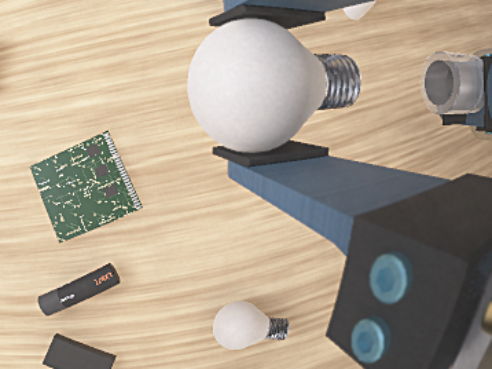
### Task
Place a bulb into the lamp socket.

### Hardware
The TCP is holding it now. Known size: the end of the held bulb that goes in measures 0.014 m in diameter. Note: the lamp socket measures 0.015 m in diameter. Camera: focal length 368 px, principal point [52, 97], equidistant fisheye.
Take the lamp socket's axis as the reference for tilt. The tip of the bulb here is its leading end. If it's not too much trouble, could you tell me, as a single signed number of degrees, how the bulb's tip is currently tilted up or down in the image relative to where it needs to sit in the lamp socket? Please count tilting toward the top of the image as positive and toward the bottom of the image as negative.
+2.3°
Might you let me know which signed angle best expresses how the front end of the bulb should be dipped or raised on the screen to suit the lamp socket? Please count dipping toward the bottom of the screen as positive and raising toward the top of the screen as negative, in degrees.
+2.3°
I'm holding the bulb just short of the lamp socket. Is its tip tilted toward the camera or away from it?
Away from the camera.
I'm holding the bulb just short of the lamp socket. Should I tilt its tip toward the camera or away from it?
Toward the camera.
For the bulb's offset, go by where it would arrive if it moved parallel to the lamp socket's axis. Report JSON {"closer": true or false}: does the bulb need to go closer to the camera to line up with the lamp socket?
{"closer": false}
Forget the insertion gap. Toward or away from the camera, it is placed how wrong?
Too much toward the camera
